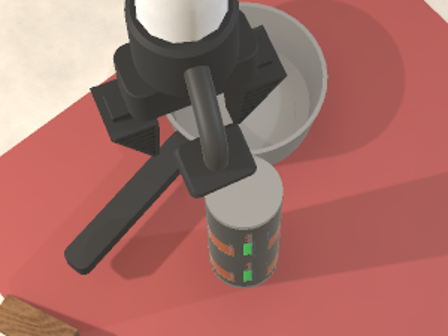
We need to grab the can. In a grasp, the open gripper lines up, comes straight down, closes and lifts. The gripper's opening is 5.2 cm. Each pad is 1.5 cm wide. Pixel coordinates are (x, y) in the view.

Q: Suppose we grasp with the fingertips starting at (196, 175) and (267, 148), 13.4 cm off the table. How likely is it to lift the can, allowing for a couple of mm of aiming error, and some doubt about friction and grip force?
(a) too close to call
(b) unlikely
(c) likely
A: b
